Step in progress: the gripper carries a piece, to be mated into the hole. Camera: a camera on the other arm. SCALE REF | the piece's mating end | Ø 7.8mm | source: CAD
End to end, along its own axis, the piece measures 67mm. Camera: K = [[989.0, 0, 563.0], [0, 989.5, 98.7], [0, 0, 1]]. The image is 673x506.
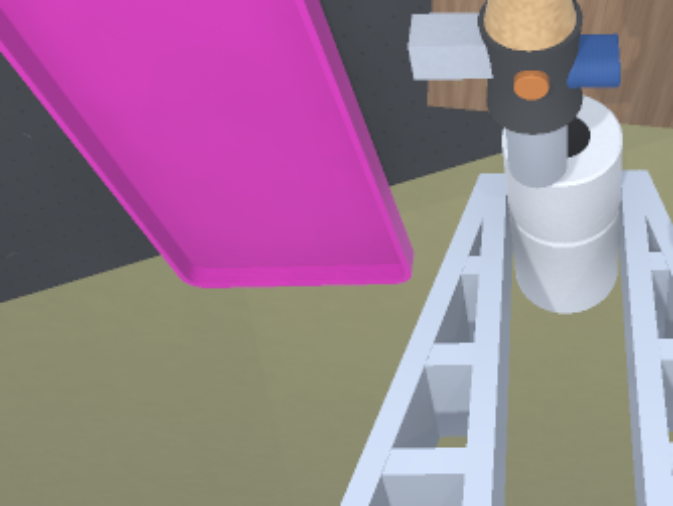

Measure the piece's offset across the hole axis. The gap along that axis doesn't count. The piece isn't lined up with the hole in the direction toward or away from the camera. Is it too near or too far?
Too near
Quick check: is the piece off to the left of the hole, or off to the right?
It's off to the left.
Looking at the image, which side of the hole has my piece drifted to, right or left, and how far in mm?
Left, 3.4 mm
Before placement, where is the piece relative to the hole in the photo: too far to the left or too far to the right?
It's too far to the left.
